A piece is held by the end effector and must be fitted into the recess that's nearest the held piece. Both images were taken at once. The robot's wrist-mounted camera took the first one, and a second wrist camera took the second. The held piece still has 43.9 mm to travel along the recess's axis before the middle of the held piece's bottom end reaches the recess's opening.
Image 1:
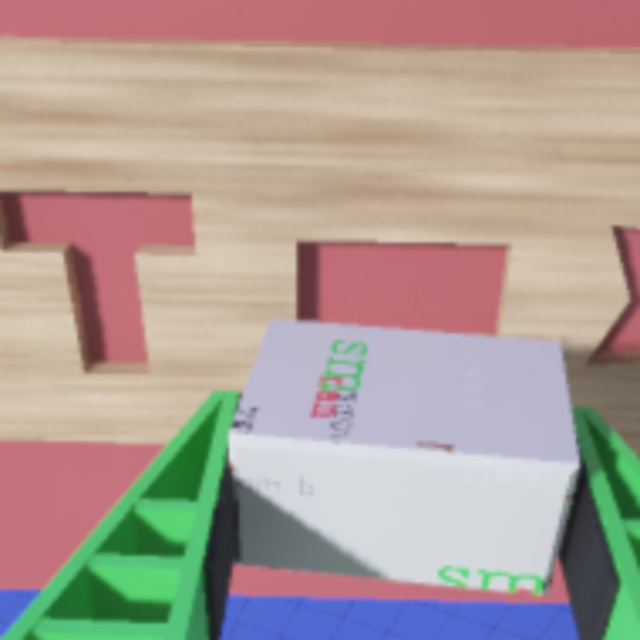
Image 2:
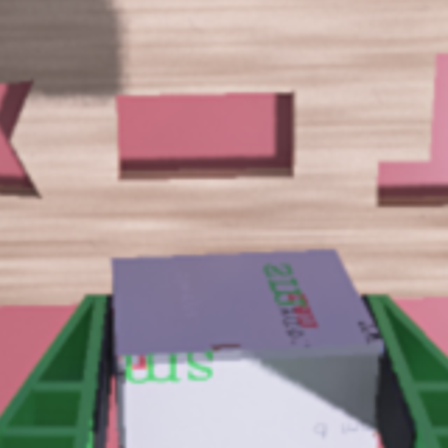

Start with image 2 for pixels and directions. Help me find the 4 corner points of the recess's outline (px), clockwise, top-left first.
(114, 95), (296, 91), (294, 177), (118, 180)
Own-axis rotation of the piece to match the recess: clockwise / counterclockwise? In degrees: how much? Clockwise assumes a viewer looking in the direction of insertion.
Counterclockwise, 1°
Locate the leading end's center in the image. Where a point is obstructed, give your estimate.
(222, 300)
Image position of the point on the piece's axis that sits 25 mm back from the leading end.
(250, 408)
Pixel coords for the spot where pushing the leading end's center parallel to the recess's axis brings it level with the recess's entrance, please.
(210, 173)
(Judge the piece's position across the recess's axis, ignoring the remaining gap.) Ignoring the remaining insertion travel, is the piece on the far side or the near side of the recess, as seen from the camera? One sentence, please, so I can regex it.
It is on the far side.
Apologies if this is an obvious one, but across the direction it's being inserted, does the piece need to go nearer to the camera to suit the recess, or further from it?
nearer
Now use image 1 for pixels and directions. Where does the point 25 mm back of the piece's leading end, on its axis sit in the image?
(395, 519)
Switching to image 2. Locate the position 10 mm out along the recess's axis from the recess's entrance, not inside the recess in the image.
(207, 158)
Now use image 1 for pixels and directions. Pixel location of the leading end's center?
(408, 390)
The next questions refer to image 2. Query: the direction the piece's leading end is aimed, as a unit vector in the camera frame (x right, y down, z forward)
[-0.08, -0.29, 0.95]
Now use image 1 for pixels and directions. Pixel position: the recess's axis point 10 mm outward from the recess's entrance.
(402, 322)
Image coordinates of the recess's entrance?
(400, 295)
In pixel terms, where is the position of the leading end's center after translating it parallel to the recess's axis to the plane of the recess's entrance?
(398, 248)
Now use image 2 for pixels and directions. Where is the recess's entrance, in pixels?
(205, 136)
